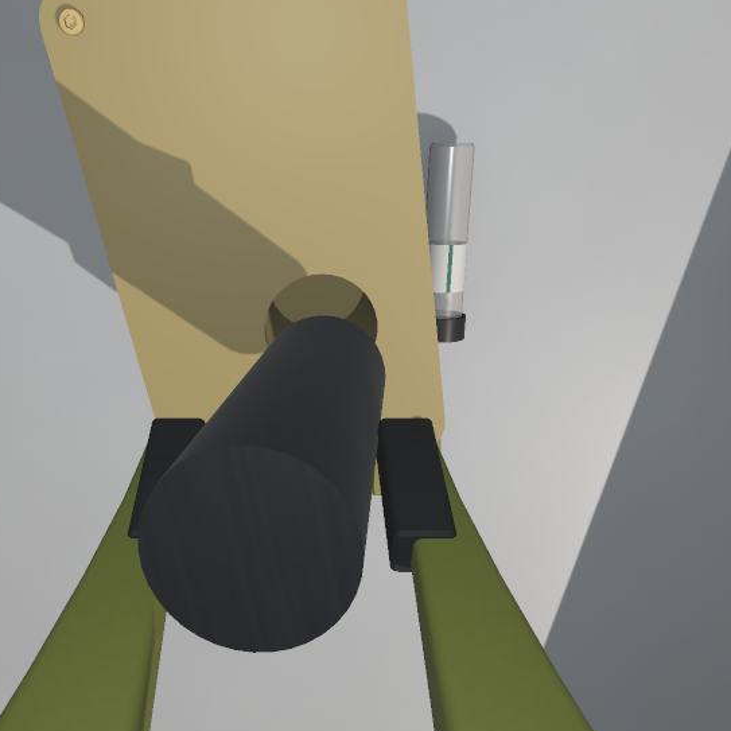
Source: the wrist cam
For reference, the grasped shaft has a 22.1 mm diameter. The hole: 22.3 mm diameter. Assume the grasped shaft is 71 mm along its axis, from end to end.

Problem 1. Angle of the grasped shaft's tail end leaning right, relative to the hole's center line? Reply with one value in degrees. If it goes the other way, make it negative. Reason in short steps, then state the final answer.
Tip at x=323, y=377
50 mm back along its center line: x=281, y=476
If it were straight, that would be at x=337, y=535
The difference has a component of 49.3 px left
At about 8.14 px/mm, that's 49.3 / 8.14 = 6.1 mm
Its tail end leans asin(6.1 / 50) = 7° that way, so its tip points right
So: -7
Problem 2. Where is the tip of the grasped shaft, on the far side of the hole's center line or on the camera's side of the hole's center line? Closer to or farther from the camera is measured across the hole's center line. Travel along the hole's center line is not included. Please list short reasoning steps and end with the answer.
Tip at x=323, y=377, hole at x=321, y=330
Gap along the axis ≈ 17.4 mm
Pushed straight in, it lands at x=320, y=342
Its miss has a component of 12.5 px away from the camera
Scale that way ≈ 4.8 px/mm
Offset = 12.5 / 4.8 = 2.6 mm
So: Far side
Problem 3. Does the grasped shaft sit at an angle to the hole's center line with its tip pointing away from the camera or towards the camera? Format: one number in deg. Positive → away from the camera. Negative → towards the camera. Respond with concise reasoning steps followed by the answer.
Tip at x=323, y=377
50 mm back along its center line: x=281, y=476
If it were straight, that would be at x=337, y=535
The difference has a component of 59.0 px towards the camera
At about 6.89 px/mm, that's 59.0 / 6.89 = 8.6 mm
Its tail end leans asin(8.6 / 50) = 10° that way, so its tip points away from the camera
So: 10
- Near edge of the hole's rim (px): x=316, y=274
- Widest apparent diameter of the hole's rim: 113 px
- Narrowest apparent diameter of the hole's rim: 107 px
